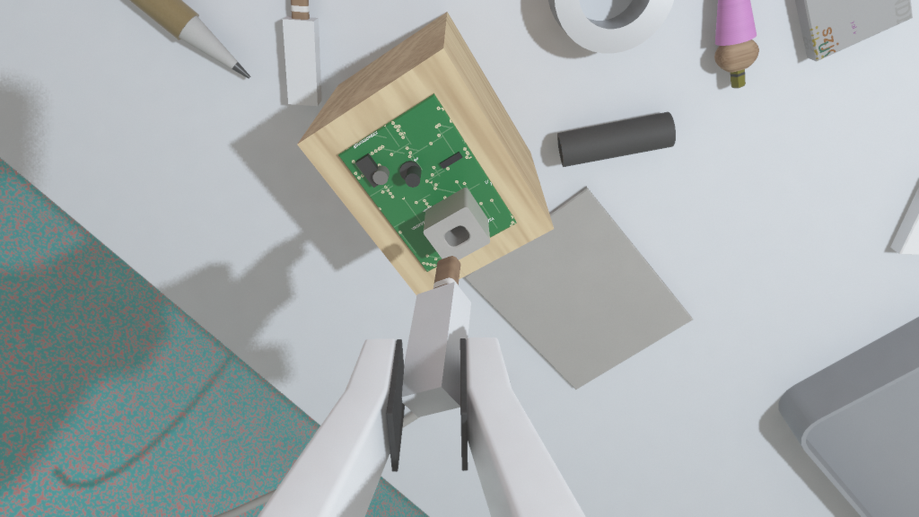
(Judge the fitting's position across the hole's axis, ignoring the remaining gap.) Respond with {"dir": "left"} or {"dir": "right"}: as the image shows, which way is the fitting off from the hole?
{"dir": "left"}
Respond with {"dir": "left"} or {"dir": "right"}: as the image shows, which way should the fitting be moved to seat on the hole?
{"dir": "right"}
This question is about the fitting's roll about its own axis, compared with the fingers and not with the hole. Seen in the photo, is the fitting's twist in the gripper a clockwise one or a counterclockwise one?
It's a counterclockwise twist.
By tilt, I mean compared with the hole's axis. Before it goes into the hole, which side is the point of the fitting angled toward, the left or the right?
It's angled toward the right.
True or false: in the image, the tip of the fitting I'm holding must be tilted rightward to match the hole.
False
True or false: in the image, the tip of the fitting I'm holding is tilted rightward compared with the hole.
True
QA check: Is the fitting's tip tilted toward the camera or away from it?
The tip is tilted 14° toward the camera.
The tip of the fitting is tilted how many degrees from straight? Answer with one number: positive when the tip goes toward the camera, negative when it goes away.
+14°
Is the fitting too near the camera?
No
